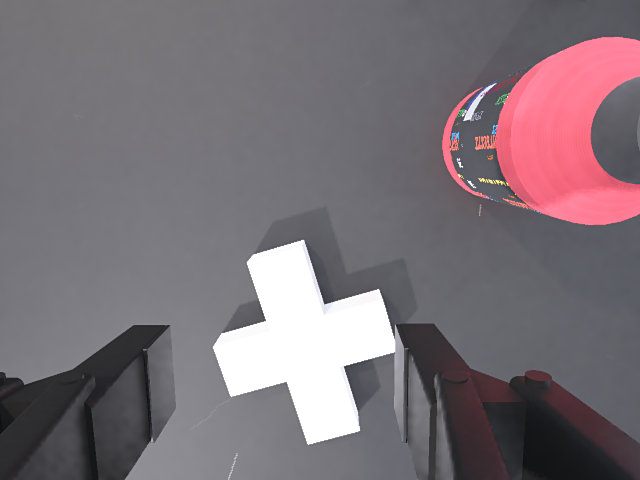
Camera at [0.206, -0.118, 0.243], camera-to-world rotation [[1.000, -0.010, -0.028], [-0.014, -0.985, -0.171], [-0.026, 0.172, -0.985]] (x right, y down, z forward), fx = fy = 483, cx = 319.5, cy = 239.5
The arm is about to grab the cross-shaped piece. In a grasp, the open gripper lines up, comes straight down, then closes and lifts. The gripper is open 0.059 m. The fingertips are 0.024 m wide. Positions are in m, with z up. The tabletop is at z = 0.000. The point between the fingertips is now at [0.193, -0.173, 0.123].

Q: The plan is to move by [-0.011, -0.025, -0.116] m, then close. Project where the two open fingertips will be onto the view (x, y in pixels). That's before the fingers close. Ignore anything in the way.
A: [228, 316] and [343, 315]

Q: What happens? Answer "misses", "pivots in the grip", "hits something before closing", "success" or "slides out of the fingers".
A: hits something before closing
